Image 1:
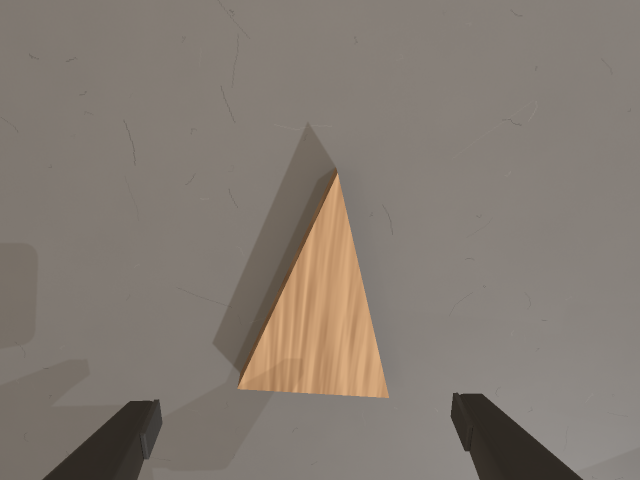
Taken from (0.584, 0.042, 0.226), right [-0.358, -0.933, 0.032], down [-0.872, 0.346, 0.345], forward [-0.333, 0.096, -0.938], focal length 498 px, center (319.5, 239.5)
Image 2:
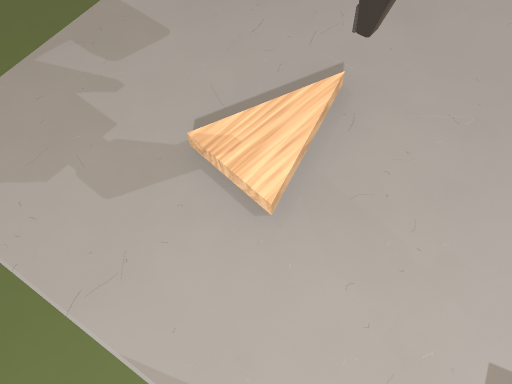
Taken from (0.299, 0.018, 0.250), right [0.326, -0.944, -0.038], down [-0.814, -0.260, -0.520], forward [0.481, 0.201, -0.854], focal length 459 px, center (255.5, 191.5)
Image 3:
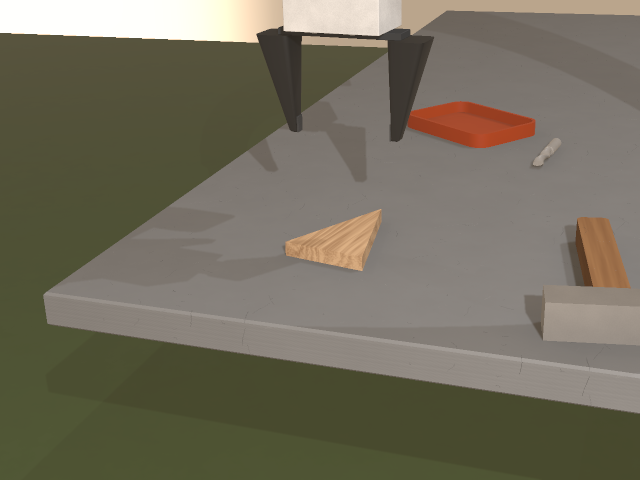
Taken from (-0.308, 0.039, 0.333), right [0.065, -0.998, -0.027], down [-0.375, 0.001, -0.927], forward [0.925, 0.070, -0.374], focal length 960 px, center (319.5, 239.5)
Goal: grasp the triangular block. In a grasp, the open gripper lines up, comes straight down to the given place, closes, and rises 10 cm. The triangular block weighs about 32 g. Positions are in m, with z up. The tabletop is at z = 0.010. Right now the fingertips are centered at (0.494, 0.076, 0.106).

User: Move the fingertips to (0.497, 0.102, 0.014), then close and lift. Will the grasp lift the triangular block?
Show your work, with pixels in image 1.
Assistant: Open fingertips: (161, 290) and (343, 287)
Their height above the table: 0.004 m
Way in: a finger hits the triangular block at (345, 288).
Answer: No

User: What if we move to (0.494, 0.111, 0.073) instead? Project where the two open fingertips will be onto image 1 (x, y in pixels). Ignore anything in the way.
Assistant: (97, 380) and (333, 376)

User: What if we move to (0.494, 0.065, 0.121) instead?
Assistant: (185, 434) and (508, 427)

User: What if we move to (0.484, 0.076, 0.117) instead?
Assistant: (168, 464) and (472, 456)

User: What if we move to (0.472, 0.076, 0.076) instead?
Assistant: (211, 401) and (444, 395)
